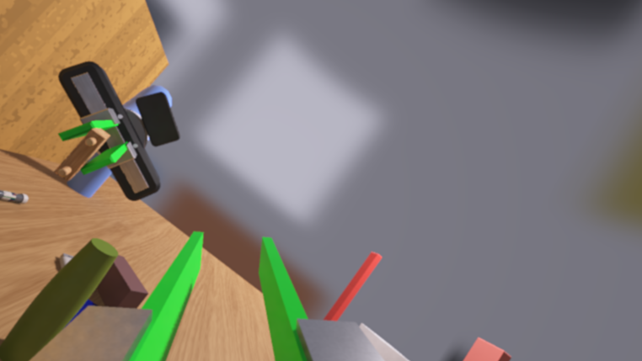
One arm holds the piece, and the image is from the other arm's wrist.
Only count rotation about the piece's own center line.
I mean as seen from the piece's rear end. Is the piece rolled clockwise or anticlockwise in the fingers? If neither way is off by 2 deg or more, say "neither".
Clockwise

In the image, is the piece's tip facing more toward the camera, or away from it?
Toward
